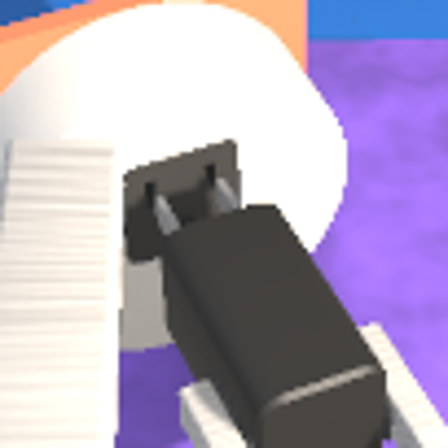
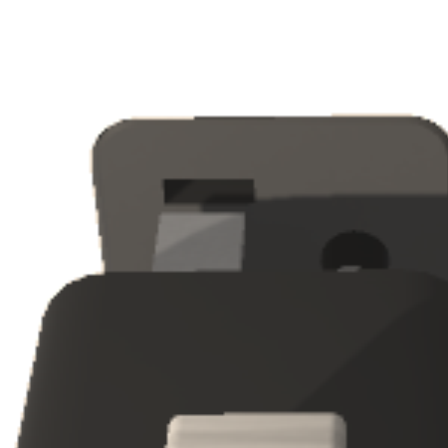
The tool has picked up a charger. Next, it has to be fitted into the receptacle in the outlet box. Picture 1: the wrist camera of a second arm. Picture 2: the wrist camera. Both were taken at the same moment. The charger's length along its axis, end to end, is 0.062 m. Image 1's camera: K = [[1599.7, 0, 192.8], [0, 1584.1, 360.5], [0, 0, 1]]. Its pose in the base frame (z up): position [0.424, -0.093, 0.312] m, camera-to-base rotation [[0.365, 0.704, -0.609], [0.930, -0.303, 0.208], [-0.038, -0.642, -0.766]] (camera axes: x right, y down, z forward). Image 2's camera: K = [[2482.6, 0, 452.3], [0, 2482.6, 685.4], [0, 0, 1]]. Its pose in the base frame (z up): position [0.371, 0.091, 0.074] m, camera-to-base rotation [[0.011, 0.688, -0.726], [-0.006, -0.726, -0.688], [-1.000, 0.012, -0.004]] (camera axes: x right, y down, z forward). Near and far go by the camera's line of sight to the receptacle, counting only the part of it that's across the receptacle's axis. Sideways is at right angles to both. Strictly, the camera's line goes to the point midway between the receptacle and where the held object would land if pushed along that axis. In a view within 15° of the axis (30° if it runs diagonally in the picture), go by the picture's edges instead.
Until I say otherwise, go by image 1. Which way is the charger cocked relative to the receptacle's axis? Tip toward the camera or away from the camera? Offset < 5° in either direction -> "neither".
neither
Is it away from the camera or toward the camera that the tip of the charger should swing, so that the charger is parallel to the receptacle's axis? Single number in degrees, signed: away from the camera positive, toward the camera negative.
0
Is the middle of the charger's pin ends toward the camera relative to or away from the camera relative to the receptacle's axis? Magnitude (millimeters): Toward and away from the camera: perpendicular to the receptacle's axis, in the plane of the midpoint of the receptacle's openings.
Toward, 0.1 mm
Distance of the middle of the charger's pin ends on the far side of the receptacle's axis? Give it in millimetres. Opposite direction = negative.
-0.1
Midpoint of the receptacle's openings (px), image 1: (182, 204)
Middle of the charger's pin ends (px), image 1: (190, 216)
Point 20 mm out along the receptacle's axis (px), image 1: (221, 269)
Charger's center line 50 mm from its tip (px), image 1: (295, 393)
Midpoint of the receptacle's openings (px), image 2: (280, 261)
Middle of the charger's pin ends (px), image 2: (275, 290)
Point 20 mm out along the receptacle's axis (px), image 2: (269, 412)
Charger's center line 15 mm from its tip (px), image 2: (266, 405)
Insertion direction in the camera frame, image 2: [-0.01, -0.68, 0.74]
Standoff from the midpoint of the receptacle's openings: 4.1 mm
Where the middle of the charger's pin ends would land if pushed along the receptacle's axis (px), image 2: (278, 260)
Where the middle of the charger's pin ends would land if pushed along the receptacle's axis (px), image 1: (182, 203)
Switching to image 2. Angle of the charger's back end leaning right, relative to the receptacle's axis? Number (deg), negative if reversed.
0
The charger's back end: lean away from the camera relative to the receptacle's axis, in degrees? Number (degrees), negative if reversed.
0
